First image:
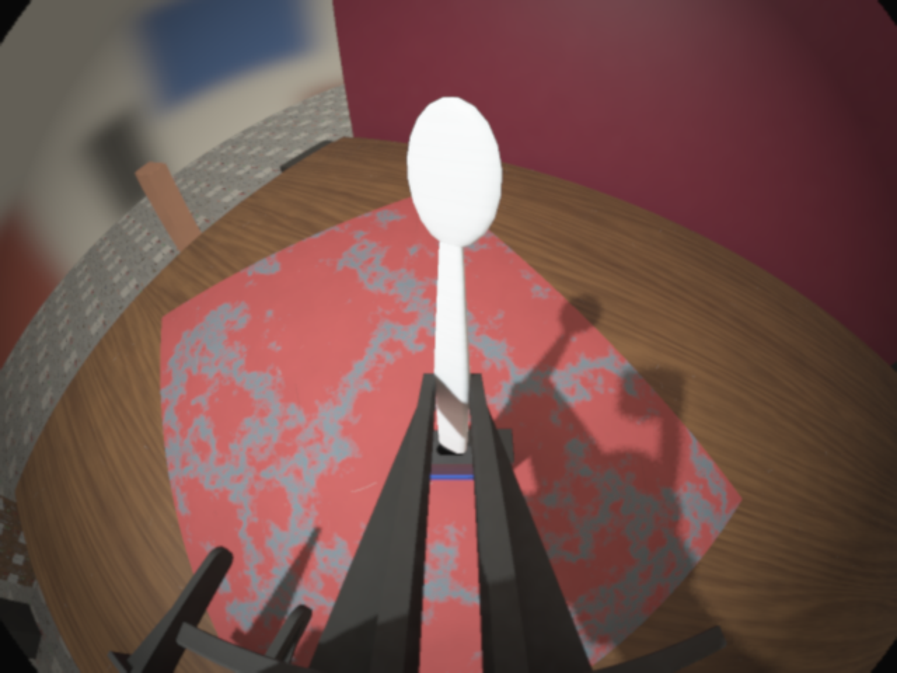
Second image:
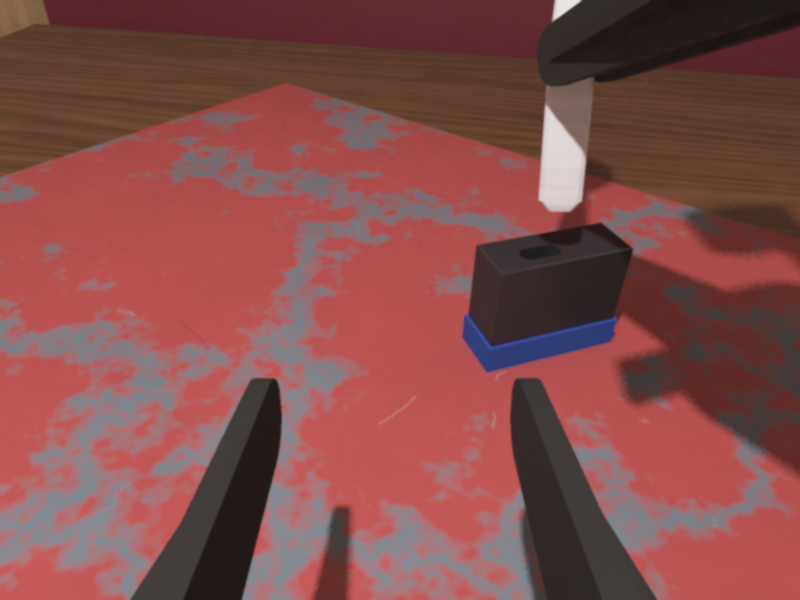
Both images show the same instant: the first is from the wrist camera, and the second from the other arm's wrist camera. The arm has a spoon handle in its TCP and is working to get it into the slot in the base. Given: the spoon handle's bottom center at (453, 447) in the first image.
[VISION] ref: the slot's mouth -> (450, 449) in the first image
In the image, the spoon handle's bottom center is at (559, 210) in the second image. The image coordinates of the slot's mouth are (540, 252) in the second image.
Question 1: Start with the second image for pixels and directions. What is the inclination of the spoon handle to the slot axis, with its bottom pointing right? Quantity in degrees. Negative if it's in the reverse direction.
6

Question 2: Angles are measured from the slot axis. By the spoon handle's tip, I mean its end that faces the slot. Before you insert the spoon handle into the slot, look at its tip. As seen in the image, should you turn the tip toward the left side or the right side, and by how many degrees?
The left side, 6 degrees

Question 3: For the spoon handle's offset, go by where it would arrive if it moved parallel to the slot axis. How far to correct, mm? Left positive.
4.1 mm
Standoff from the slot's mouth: 2.13 cm
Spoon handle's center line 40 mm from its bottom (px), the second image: (568, 100)
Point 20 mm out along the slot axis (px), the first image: (449, 440)

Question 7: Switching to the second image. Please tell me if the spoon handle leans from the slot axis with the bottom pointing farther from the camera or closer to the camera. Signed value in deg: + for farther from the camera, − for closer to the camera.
-9

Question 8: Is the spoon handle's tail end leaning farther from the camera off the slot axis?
Yes
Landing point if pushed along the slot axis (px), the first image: (453, 456)
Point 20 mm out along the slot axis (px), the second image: (548, 208)
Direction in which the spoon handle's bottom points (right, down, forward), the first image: [0.00, 0.73, 0.68]

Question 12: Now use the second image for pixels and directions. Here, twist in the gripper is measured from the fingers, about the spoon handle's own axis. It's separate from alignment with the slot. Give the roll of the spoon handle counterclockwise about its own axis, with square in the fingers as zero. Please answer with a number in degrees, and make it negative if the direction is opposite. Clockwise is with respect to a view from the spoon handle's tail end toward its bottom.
-31
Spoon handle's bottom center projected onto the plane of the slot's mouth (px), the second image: (549, 257)
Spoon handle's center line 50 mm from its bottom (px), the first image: (452, 394)

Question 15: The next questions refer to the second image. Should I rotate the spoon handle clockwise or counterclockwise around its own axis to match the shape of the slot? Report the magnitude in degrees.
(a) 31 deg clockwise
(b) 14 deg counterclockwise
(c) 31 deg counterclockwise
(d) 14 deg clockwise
c

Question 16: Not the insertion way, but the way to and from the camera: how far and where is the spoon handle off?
2.6 mm too close to the camera

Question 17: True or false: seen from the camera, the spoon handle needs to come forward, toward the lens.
False
